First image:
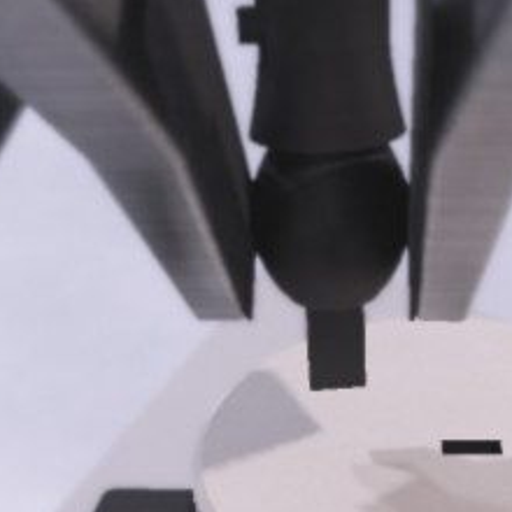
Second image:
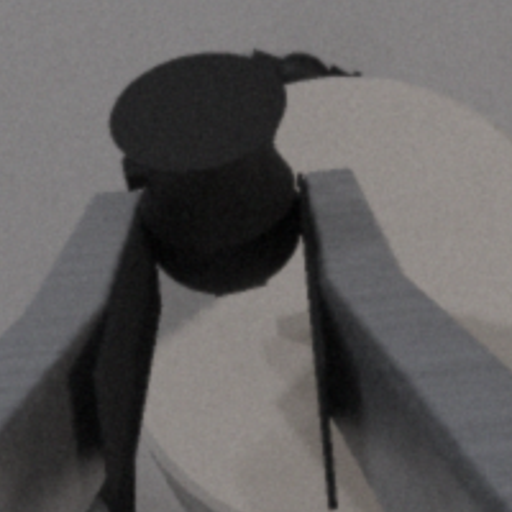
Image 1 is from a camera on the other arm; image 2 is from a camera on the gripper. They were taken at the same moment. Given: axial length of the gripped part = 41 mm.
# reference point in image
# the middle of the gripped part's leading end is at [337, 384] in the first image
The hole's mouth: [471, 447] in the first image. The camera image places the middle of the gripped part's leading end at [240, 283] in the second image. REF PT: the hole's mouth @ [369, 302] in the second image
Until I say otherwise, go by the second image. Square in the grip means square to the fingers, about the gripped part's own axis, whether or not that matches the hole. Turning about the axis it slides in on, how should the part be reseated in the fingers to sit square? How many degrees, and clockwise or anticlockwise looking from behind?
8 degrees clockwise
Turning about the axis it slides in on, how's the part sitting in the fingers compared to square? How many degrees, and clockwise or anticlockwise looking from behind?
8 degrees anticlockwise
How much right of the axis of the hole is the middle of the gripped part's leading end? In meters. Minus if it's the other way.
-0.0126
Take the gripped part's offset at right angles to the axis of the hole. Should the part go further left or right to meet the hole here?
right
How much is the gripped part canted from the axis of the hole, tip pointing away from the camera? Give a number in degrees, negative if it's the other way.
1
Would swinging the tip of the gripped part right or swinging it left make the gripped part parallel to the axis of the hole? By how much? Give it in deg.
0°
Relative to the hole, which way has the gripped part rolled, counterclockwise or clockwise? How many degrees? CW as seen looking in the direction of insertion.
counterclockwise, 8°
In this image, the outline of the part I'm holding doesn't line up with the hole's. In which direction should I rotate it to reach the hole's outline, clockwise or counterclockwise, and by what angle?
Clockwise, 8°.
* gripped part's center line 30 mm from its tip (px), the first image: [324, 58]
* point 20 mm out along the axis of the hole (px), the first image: [482, 255]
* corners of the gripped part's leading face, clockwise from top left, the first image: [308, 380], [364, 376], [366, 387], [310, 391]
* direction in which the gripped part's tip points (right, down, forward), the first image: [0.01, 0.84, 0.55]
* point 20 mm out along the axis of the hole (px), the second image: [372, 233]
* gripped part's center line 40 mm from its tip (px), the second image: [200, 116]
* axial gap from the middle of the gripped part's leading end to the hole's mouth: 0.0062 m
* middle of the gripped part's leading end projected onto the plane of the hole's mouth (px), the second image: [244, 302]
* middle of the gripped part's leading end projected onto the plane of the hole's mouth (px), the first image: [339, 438]
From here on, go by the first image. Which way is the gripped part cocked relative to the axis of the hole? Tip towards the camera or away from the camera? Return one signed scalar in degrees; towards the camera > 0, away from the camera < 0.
-1
